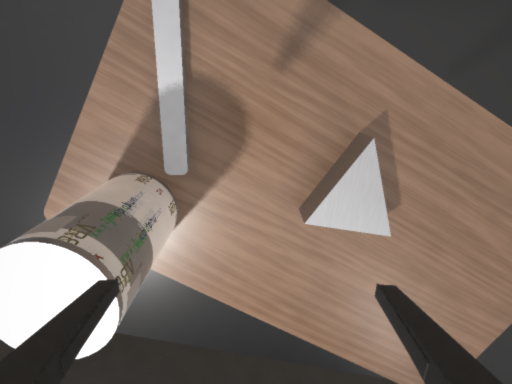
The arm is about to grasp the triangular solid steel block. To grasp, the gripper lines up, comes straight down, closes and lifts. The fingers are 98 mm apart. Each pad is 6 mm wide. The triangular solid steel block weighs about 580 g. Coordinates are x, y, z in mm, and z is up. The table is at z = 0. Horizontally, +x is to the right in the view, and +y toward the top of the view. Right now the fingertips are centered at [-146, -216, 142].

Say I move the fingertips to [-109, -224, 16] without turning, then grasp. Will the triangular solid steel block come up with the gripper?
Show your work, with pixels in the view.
Open fingertips: [235, 195] and [360, 198]
Their height above the table: 16 mm
Way in: a finger hits the triangular solid steel block at [367, 208].
Answer: No

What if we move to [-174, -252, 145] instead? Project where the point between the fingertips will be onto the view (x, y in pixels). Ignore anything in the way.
[180, 363]

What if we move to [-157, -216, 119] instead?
[224, 255]
